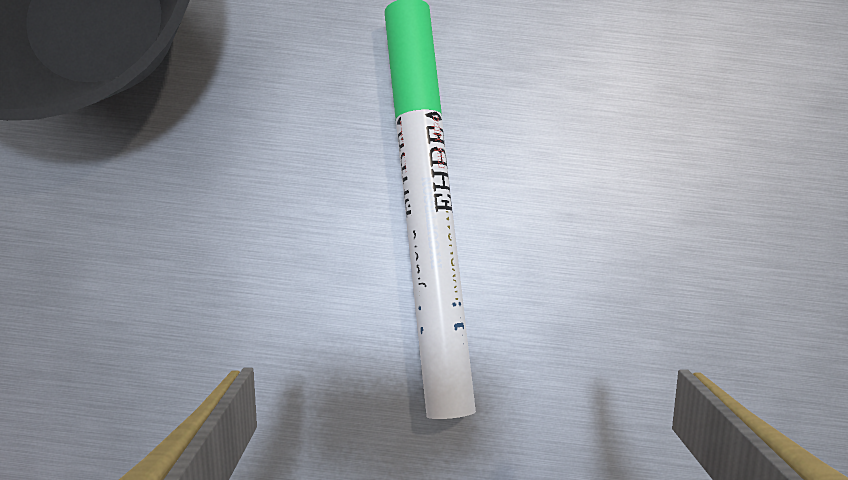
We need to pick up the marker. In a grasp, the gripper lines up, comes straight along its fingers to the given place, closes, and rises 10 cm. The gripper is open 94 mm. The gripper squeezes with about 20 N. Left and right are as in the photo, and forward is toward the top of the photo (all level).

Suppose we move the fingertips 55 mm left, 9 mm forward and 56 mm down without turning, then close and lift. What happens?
A finger hits the marker on the way in.
